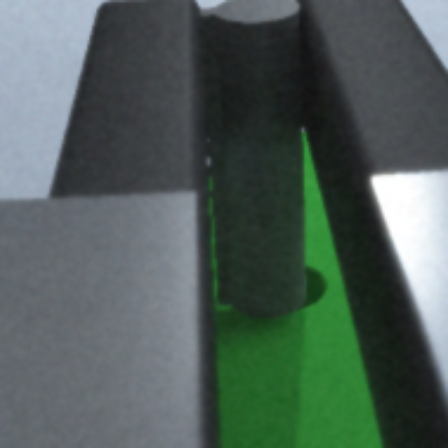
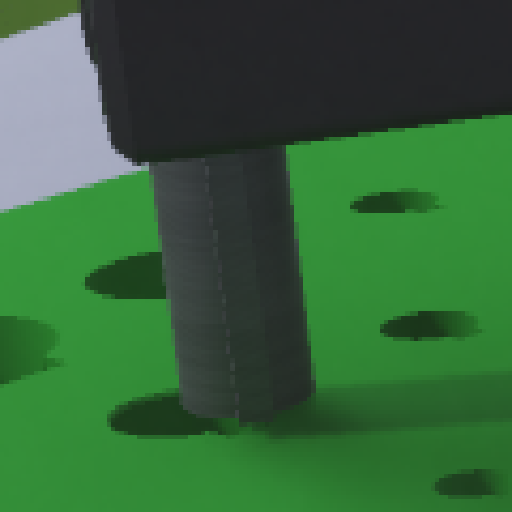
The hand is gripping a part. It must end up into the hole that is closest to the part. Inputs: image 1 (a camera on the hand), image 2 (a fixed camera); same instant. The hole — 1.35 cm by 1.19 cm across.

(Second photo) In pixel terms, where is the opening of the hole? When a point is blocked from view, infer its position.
(186, 411)
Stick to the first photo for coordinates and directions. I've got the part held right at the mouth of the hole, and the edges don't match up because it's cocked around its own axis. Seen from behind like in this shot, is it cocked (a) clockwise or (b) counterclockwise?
a
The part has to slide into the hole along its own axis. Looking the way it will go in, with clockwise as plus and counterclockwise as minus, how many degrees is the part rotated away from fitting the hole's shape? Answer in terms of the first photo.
+36°
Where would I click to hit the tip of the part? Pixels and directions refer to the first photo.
(267, 296)
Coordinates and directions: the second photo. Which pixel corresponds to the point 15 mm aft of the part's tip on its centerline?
(224, 208)
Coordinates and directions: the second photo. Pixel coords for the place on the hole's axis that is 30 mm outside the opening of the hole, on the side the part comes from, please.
(142, 30)
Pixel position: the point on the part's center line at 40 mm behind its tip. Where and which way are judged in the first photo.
(257, 21)
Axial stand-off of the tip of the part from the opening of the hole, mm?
1.5 mm
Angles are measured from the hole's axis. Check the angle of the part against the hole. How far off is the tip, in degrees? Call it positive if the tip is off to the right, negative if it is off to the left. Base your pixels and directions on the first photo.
+2°
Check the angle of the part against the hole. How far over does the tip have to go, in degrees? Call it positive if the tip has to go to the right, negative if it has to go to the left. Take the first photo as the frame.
-2°
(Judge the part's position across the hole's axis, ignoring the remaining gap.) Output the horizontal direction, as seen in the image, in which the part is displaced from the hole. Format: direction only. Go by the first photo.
left
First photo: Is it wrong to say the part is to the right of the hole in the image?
Yes
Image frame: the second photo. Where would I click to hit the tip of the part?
(248, 394)
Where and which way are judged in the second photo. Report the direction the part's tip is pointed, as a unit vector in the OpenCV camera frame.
[0.10, 0.91, 0.39]
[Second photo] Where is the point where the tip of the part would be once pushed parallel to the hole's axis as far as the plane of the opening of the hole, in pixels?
(251, 413)
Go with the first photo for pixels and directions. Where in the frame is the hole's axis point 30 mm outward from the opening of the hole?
(286, 93)
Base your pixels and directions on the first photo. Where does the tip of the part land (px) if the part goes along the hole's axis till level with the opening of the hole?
(267, 305)
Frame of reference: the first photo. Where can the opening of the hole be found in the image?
(283, 285)
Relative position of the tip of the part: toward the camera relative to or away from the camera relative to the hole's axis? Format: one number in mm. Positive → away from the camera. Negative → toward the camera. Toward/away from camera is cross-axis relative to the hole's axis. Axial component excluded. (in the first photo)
-5.0
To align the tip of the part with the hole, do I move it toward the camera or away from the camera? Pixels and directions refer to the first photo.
away
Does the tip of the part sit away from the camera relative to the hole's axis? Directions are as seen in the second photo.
no
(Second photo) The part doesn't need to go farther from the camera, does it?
Yes, it does.
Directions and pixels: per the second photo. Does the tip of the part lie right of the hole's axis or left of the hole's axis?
right
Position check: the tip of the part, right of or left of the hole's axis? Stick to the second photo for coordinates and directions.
right
